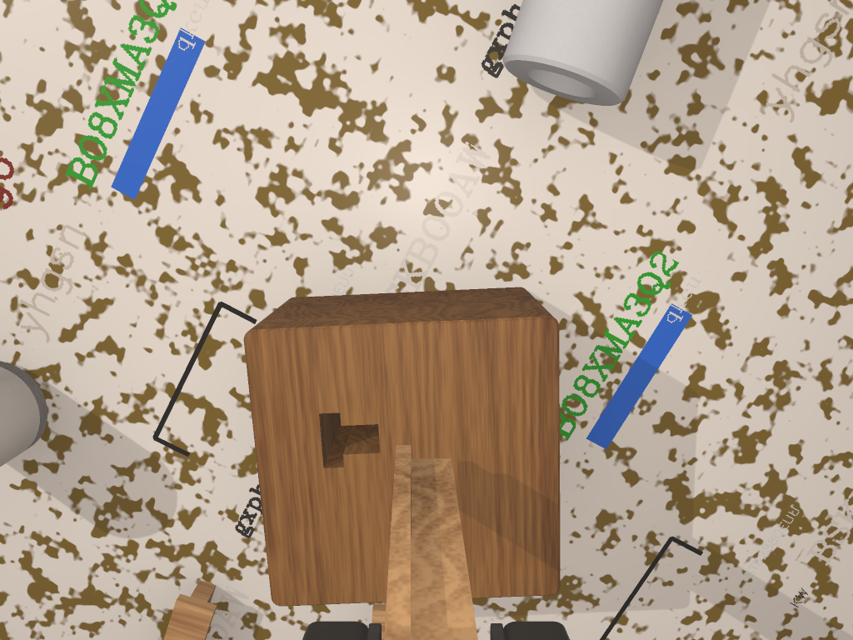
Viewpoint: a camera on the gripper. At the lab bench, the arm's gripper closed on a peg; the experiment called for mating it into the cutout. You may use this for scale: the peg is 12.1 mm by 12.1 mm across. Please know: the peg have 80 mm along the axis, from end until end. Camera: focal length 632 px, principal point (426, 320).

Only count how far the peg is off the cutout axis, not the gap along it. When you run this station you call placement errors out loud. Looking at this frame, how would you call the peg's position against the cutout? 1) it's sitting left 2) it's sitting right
2
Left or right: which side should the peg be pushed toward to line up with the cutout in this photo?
left
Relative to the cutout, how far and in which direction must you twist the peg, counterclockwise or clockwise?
Twist it 3° counterclockwise.
